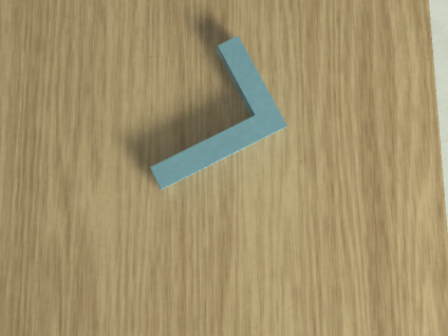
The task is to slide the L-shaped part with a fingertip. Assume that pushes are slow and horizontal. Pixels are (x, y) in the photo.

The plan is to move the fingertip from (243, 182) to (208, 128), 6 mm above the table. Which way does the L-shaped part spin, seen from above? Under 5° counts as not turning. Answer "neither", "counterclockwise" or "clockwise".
clockwise
